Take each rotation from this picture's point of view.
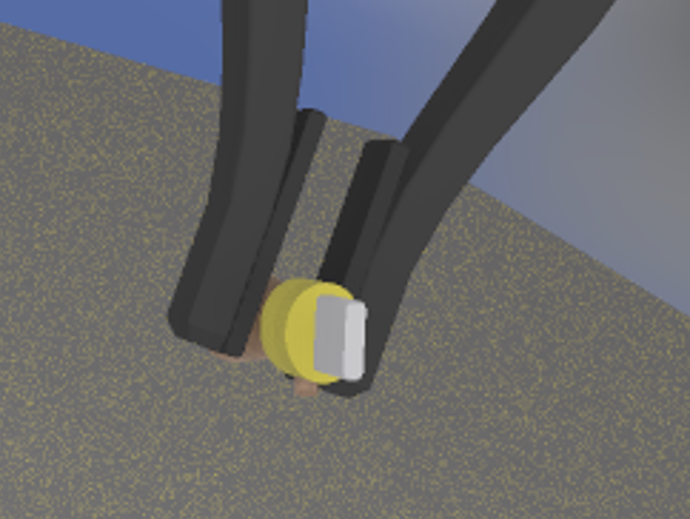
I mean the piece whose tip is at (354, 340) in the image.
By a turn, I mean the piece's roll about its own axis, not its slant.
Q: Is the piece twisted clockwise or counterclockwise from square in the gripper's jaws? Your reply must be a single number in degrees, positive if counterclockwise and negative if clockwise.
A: 17

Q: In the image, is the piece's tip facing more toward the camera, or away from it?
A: Toward

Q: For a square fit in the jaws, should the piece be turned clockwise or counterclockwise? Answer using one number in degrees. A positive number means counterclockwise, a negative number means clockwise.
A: -17
